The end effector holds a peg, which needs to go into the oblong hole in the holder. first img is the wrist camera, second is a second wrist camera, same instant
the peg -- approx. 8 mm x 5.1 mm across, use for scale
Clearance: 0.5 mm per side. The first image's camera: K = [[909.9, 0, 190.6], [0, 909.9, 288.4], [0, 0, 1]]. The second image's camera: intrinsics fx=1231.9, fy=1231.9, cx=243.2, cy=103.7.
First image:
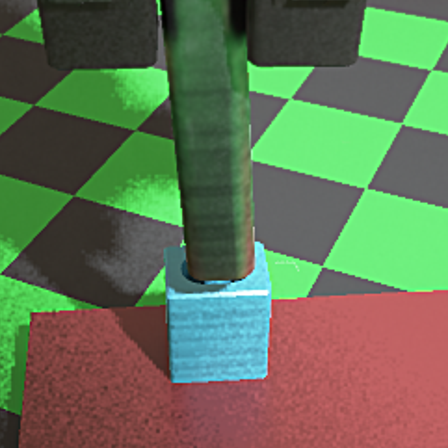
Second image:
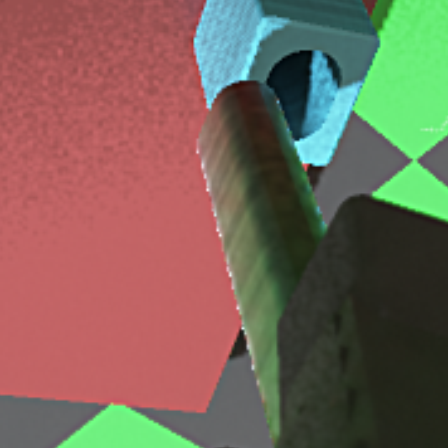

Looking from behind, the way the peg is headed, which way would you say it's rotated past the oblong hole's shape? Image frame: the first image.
Clockwise.
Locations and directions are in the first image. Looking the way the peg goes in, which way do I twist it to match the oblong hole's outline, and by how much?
Counterclockwise, 4°
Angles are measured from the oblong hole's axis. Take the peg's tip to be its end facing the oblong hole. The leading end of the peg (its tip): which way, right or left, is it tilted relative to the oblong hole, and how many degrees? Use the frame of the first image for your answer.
Right, 3°
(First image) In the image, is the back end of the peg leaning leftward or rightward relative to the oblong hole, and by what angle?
Leftward, 3°
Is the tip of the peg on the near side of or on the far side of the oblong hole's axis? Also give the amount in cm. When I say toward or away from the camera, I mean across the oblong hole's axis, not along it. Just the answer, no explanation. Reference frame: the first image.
near side, 0.6 cm
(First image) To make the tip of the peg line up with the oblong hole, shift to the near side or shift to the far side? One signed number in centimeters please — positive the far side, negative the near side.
0.6
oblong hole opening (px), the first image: (216, 267)
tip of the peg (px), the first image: (221, 266)
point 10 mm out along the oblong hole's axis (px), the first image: (216, 203)
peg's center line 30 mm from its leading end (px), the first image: (204, 28)
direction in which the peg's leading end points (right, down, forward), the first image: [0.07, 0.74, 0.67]
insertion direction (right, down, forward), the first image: [0.01, 0.74, 0.67]
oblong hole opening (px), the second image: (298, 97)
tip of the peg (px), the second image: (237, 125)
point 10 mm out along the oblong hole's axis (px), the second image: (324, 175)
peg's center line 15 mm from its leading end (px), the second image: (277, 251)
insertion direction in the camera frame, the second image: [-0.15, -0.57, 0.80]
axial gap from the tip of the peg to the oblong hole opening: 0.5 cm
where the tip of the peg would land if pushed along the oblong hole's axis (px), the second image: (227, 85)
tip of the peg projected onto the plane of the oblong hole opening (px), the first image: (220, 299)
